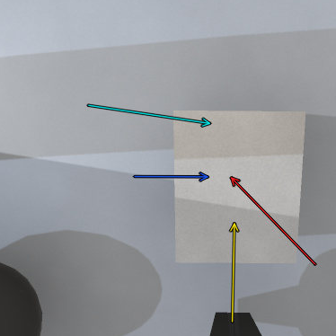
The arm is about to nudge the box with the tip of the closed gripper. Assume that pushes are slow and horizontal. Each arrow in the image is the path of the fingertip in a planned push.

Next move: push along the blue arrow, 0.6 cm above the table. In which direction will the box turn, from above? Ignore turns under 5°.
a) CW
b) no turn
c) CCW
b
